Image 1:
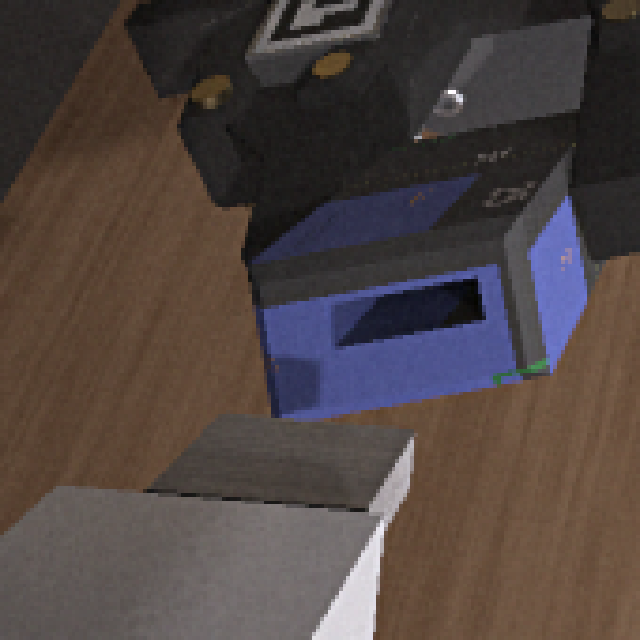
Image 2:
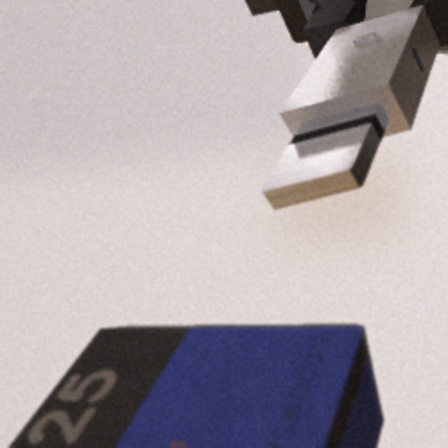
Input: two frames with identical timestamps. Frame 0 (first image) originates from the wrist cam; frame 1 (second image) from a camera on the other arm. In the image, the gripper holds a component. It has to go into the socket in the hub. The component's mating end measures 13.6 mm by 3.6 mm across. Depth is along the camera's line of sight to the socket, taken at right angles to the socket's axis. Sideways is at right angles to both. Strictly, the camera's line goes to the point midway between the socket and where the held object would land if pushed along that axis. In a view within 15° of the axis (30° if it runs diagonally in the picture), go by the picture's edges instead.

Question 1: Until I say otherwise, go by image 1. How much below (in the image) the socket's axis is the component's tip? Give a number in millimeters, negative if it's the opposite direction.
-0.5

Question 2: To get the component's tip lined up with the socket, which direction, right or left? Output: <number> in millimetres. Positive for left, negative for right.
2.1

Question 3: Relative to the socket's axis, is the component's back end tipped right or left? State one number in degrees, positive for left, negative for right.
-1

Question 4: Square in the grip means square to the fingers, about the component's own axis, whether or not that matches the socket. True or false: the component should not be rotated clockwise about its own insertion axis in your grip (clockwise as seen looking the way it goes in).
True

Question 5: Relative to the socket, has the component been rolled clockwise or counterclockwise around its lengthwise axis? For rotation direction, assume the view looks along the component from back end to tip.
clockwise

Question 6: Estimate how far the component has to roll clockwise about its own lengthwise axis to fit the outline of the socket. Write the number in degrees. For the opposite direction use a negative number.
-16
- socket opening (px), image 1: (405,313)
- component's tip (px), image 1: (317,446)
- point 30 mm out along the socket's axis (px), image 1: (255,493)
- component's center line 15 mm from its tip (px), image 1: (221,572)
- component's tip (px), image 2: (311,190)
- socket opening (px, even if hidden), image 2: (240,356)
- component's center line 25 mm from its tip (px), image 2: (360,92)
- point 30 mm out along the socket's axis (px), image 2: (339,167)
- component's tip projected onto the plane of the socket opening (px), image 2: (219,356)
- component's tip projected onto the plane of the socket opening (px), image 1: (428,307)
